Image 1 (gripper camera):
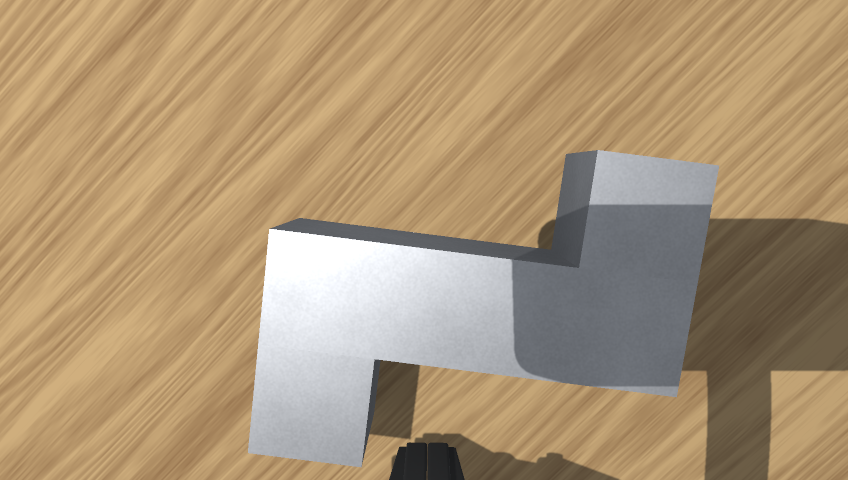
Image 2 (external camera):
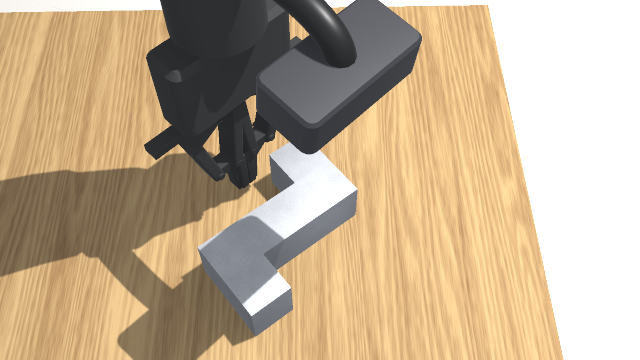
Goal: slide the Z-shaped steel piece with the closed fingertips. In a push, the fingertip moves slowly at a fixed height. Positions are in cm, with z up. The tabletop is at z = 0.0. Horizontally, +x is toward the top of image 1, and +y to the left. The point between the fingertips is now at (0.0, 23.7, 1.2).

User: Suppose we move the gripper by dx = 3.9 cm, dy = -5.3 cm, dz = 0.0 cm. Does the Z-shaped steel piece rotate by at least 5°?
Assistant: Yes
